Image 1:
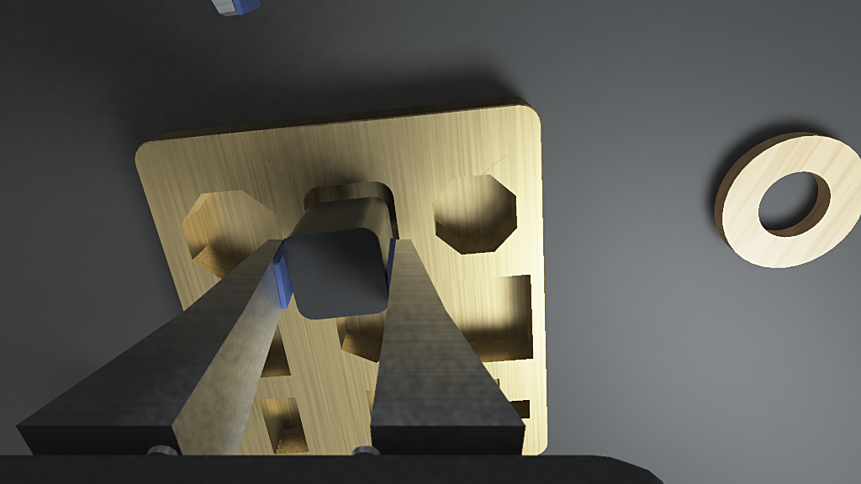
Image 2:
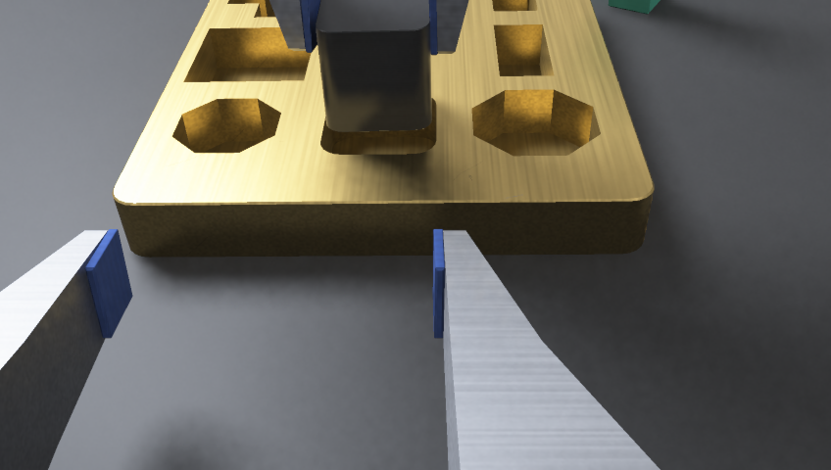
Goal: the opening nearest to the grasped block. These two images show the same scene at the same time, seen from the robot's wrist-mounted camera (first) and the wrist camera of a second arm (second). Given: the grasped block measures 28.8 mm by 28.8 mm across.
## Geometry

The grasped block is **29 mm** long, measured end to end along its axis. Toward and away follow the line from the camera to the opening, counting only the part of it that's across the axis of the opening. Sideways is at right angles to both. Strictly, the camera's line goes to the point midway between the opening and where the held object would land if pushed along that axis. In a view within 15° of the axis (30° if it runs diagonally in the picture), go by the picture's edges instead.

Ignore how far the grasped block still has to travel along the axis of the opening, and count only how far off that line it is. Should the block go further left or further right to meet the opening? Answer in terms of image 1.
left
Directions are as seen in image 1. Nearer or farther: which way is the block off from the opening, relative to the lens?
Farther
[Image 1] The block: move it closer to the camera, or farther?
Closer
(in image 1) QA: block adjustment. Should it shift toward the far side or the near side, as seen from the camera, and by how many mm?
Near side, 2.3 mm
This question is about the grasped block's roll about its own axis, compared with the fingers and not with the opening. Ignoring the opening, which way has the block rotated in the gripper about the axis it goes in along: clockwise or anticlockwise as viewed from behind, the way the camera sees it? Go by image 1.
anticlockwise
